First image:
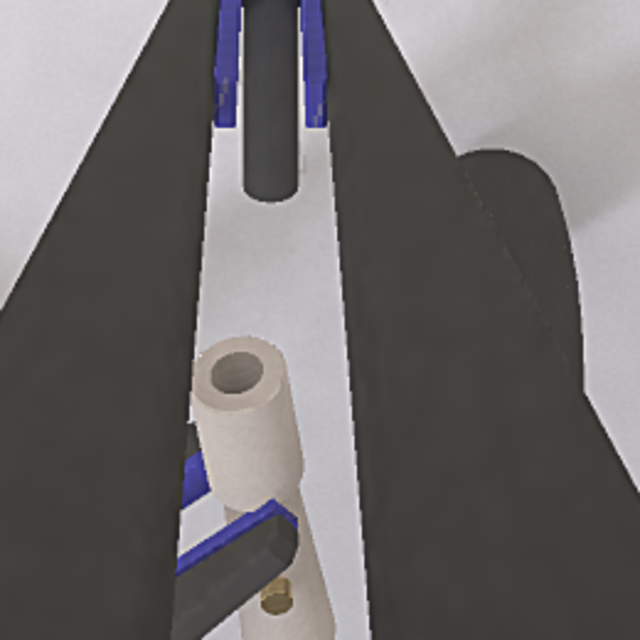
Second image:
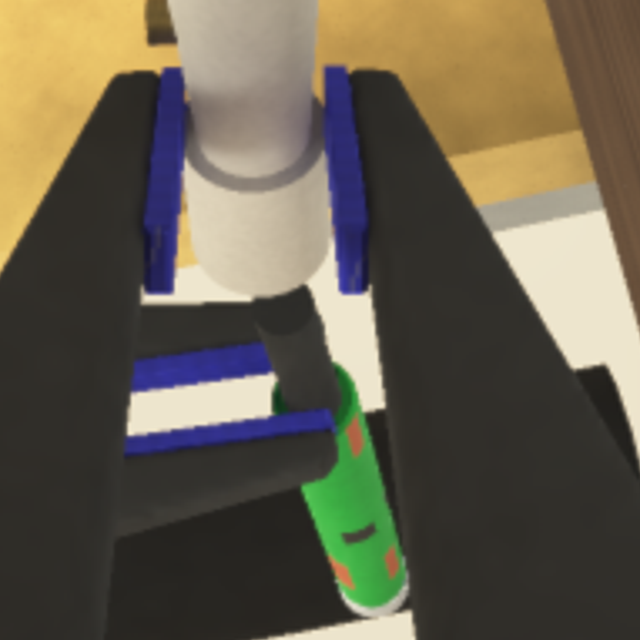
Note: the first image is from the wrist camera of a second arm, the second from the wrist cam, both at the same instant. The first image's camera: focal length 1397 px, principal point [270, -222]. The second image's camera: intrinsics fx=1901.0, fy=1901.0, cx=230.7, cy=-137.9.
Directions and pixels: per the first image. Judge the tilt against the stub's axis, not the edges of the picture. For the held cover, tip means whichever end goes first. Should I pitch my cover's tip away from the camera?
Yes.

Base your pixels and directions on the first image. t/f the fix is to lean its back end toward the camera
true

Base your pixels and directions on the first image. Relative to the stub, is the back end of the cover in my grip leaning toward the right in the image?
Yes

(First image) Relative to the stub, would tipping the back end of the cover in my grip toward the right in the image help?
No

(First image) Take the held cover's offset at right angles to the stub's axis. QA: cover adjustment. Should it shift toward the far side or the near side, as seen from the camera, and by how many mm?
Near side, 1.0 mm

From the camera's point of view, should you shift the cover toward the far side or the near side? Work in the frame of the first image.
The near side

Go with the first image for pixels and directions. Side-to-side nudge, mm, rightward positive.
3.9 mm

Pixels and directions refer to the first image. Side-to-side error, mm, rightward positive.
-3.9 mm

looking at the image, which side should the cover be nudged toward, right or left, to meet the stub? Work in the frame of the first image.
right
